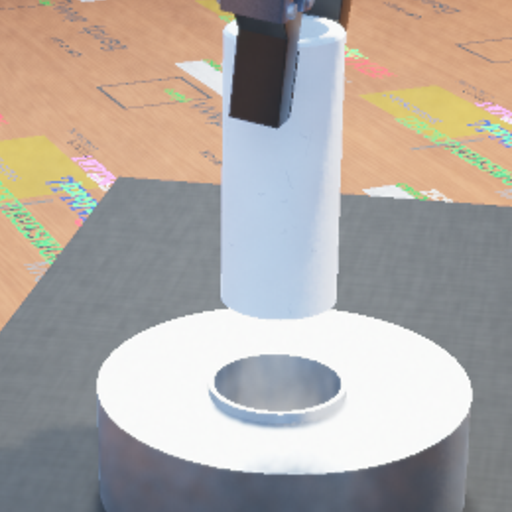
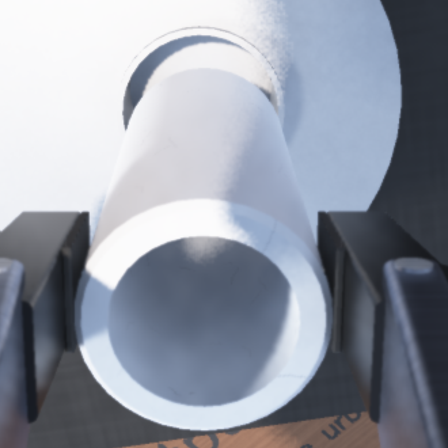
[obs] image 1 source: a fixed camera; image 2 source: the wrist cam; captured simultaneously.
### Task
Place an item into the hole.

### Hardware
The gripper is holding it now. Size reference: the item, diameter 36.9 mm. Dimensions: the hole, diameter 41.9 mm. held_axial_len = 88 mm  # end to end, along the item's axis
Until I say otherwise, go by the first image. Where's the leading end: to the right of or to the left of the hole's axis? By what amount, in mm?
Left, 0.2 mm
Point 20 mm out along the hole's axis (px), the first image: [278, 325]
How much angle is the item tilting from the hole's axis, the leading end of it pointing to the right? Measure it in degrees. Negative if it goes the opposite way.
0
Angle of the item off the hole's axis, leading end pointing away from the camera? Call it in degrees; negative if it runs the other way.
0
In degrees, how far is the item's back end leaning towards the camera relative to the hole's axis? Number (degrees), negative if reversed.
0
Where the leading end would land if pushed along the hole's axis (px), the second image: [204, 112]
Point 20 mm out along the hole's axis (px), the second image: [200, 133]
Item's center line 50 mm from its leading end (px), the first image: [281, 148]
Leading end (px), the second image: [204, 145]
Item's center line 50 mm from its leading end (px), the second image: [204, 223]
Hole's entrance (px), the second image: [200, 113]
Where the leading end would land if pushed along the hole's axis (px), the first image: [276, 383]
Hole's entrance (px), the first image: [277, 381]
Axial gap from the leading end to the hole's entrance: 30.7 mm
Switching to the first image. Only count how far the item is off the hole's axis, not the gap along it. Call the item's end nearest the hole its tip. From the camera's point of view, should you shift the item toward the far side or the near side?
The far side
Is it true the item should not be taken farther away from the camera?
No
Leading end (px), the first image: [278, 296]
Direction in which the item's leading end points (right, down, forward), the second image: [0.00, -0.35, 0.94]
